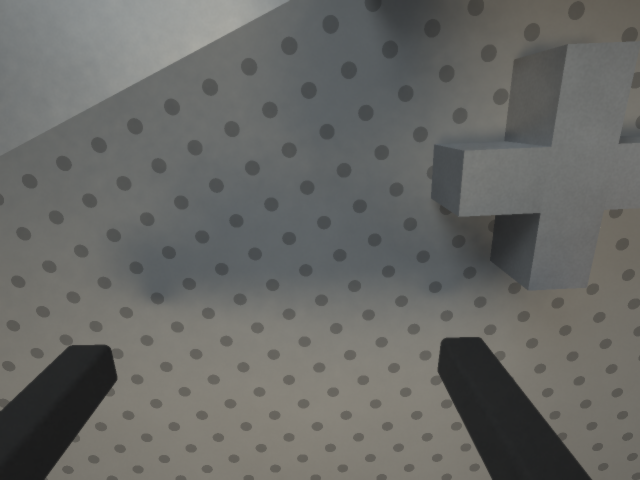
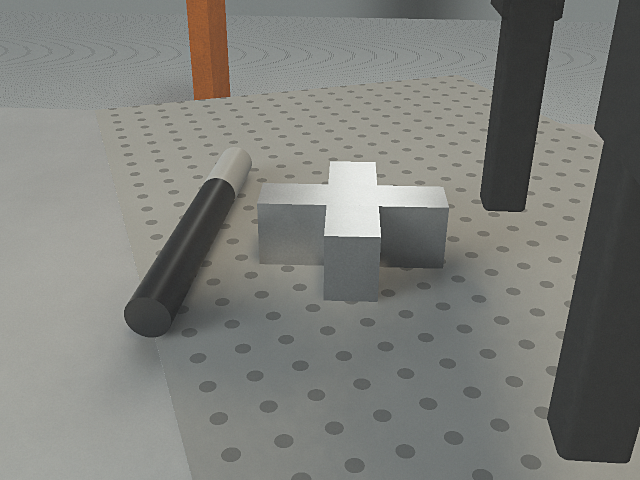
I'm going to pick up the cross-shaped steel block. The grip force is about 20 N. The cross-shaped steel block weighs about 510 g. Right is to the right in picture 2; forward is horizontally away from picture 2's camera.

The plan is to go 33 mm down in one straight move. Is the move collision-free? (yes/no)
yes
